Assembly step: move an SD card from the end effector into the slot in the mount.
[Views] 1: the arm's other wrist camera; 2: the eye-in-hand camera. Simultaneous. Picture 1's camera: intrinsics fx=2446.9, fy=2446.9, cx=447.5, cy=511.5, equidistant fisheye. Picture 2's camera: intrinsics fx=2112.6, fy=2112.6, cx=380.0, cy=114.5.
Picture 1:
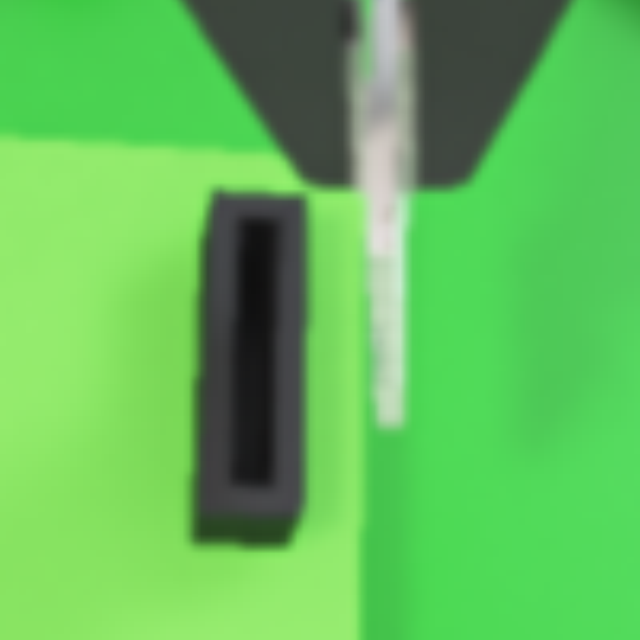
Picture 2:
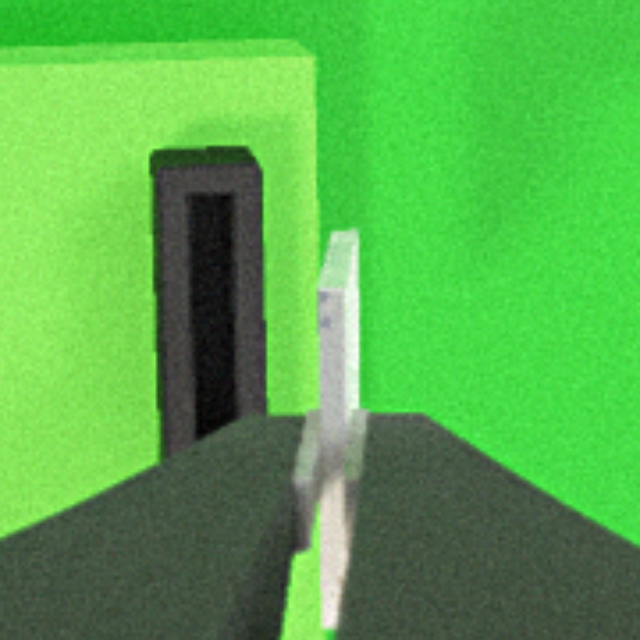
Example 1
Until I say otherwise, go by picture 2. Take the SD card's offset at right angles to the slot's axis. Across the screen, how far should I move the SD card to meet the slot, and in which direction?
10.0 mm to the left

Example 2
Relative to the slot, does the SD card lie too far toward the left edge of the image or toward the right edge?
It lies too far toward the right edge.

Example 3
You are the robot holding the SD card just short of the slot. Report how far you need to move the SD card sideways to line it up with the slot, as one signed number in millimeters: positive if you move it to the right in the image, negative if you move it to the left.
-10.0 mm

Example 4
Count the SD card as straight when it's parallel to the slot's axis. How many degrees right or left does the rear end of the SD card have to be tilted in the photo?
10° right.

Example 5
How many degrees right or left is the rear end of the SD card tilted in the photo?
10° left.

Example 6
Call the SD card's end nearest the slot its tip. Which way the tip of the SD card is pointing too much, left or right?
It points too much to the right.

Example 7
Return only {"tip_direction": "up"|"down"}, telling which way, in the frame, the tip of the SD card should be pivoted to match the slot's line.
{"tip_direction": "up"}

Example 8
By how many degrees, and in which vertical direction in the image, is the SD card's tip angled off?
4° down

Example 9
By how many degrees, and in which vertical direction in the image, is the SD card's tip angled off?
4° down
